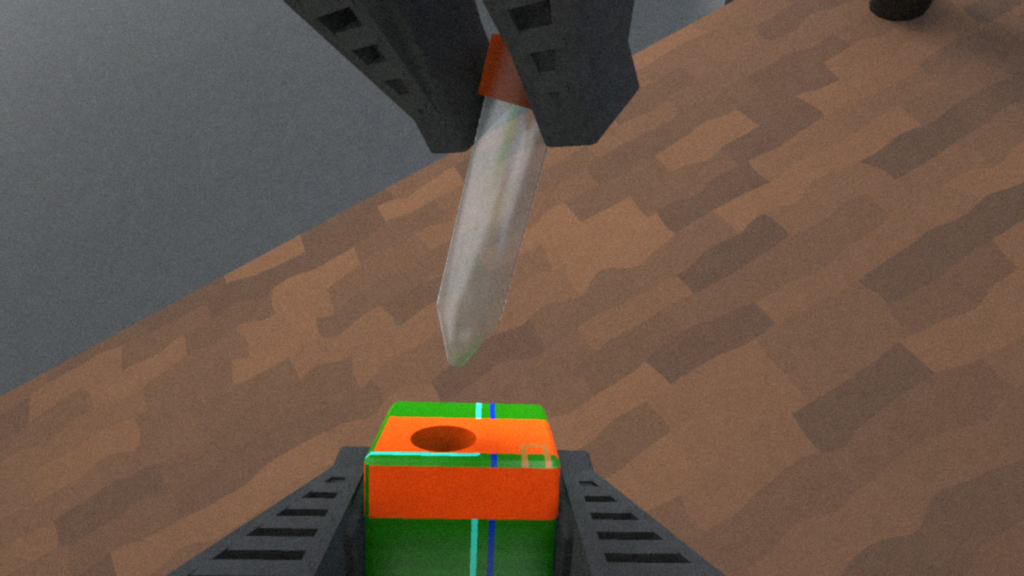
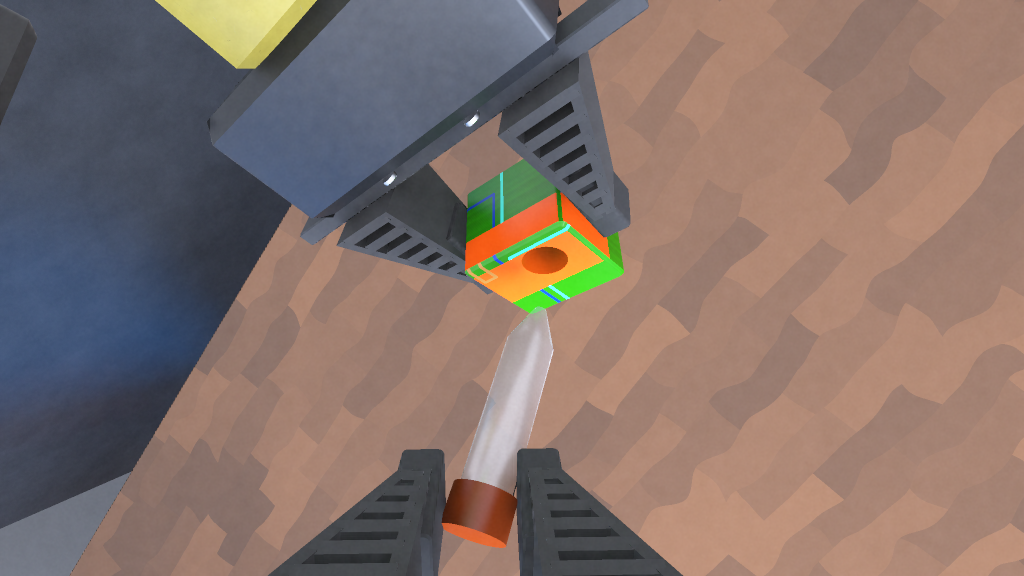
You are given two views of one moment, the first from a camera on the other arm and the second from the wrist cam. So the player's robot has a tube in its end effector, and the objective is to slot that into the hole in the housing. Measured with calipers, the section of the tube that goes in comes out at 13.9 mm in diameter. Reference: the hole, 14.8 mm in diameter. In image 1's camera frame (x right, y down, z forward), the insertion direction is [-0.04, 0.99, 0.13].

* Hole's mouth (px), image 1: [443, 437]
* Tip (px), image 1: [455, 362]
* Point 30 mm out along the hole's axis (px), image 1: [446, 305]
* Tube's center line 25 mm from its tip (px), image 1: [482, 256]
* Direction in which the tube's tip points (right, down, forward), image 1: [-0.25, 0.91, 0.32]
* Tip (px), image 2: [540, 309]
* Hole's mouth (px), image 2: [544, 260]
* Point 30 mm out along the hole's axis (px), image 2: [550, 345]
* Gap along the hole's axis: 17.5 mm
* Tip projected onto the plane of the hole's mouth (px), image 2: [538, 262]
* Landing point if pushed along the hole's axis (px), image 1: [453, 439]

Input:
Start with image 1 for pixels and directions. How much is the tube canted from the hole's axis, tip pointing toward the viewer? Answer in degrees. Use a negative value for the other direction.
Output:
-13

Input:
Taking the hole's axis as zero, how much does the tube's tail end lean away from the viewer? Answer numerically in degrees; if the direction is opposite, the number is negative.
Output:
-13

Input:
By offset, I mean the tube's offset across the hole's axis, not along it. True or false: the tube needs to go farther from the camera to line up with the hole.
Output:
True

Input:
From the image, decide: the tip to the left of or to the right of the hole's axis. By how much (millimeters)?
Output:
Right, 2.2 mm

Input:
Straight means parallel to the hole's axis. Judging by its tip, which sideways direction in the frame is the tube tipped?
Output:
Left

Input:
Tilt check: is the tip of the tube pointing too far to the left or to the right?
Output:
left

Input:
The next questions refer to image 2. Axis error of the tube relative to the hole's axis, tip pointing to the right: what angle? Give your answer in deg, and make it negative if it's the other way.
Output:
17

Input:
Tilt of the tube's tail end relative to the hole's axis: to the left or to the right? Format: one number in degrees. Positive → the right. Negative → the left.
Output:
-17

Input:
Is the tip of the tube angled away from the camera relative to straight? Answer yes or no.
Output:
yes

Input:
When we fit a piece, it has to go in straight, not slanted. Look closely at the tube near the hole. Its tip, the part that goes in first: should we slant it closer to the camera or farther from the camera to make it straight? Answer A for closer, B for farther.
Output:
A
